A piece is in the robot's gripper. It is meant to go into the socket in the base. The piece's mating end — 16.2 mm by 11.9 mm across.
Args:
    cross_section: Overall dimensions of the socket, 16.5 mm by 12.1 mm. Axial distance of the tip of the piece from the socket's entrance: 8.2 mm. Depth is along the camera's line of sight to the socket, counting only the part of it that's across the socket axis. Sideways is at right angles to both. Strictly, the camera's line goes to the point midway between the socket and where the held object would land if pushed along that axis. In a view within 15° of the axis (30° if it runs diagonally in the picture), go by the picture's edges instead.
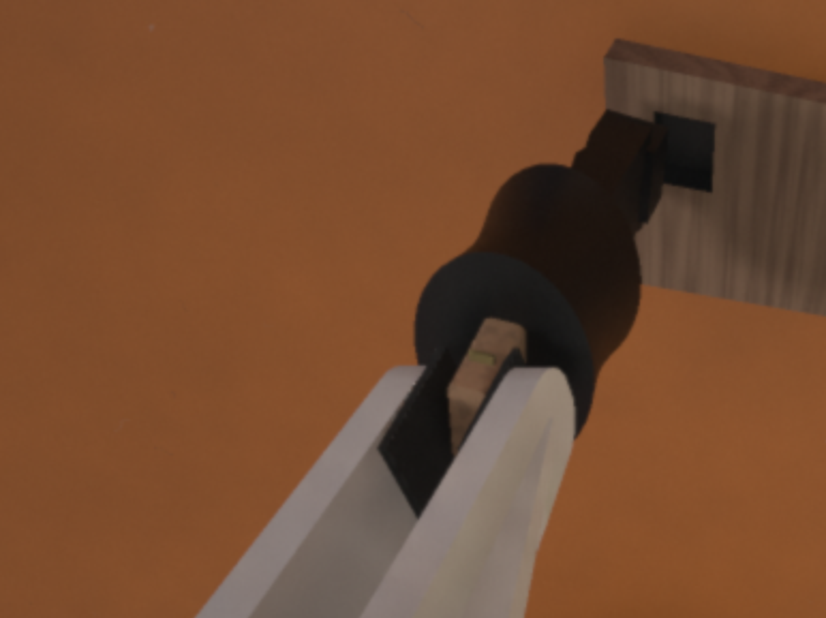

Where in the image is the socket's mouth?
(683, 153)
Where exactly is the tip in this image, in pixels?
(636, 152)
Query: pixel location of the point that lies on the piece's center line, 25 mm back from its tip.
(595, 220)
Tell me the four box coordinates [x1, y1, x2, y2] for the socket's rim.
[653, 110, 715, 193]
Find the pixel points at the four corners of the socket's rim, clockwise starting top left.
(653, 110), (715, 123), (712, 193), (653, 181)
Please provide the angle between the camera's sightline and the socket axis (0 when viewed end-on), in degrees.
32
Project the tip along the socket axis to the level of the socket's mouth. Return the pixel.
(645, 132)
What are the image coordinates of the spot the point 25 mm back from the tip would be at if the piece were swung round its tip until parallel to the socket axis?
(602, 221)
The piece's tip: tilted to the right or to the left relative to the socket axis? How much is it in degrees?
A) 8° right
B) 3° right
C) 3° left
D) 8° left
B
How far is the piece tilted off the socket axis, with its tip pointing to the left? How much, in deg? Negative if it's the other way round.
-3
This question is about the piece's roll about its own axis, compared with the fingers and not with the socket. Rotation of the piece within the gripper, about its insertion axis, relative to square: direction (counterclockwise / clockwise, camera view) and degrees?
clockwise, 16°
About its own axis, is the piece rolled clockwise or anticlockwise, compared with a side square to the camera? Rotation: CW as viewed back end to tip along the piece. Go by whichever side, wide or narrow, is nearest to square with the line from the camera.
anticlockwise
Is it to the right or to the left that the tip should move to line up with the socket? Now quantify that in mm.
8 mm right
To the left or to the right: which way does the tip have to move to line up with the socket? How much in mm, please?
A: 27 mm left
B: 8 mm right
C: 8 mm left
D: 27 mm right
B
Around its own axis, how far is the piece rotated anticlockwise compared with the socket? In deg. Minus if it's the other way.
-5
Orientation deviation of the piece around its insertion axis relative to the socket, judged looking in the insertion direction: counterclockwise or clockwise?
clockwise
